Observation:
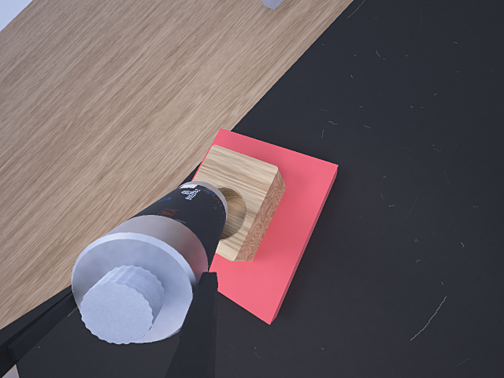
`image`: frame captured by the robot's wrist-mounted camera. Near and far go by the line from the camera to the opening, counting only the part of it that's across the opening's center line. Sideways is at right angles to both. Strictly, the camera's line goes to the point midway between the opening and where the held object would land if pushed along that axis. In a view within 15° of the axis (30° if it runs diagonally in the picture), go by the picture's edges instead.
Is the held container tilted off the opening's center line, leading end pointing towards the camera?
no
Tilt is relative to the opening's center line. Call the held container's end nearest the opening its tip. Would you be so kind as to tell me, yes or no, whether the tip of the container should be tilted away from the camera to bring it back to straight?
No
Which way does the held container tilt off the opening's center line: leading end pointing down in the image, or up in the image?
up
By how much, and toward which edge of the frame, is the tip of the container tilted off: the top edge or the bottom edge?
22° toward the top edge
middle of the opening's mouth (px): (219, 212)
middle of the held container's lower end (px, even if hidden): (198, 209)
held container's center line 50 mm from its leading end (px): (182, 230)
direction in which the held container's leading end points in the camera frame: [0.00, -0.22, 0.97]
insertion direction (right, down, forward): [0.27, 0.30, 0.91]
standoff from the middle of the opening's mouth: 38.7 mm
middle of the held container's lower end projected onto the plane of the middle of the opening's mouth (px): (215, 216)
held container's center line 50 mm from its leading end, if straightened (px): (166, 195)
